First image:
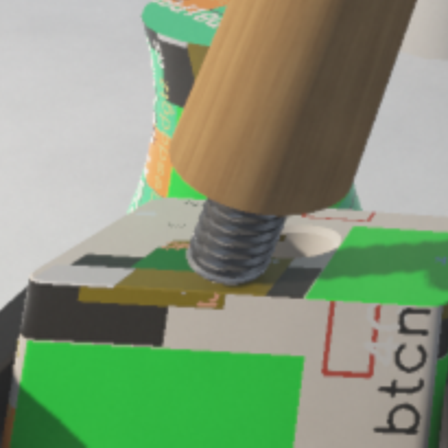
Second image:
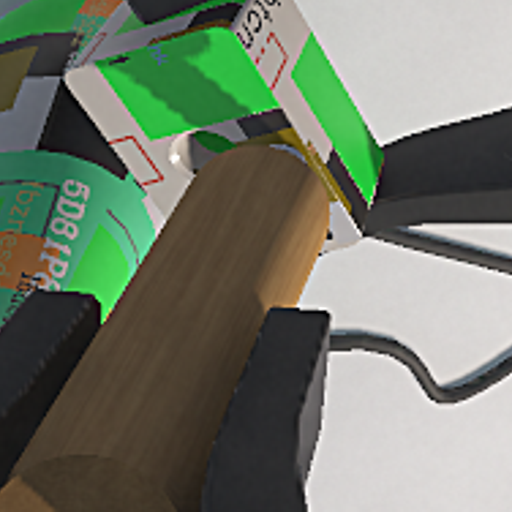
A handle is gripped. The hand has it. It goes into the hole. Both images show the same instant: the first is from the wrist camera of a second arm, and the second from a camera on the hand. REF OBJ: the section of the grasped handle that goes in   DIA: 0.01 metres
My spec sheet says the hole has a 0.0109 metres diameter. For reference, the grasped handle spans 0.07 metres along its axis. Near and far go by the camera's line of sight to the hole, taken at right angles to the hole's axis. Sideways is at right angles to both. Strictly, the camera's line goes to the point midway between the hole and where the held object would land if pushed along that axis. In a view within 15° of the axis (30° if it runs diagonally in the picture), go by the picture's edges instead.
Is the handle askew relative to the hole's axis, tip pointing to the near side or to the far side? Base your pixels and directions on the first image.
far side

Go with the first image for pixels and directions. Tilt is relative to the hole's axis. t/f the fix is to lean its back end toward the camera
false

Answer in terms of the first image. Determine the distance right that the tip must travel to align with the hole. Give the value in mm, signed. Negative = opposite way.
8

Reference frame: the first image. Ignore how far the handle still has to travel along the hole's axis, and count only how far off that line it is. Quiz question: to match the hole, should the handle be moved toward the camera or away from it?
Away from it

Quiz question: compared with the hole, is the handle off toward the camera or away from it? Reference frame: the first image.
Toward it
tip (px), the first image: (228, 257)
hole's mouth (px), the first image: (294, 240)
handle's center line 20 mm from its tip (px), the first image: (284, 112)
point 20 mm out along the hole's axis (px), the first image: (313, 94)
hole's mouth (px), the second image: (207, 159)
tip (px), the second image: (279, 171)
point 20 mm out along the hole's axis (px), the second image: (153, 262)
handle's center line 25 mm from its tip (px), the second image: (234, 257)
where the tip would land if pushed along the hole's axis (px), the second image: (282, 163)
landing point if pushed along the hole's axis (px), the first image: (226, 272)
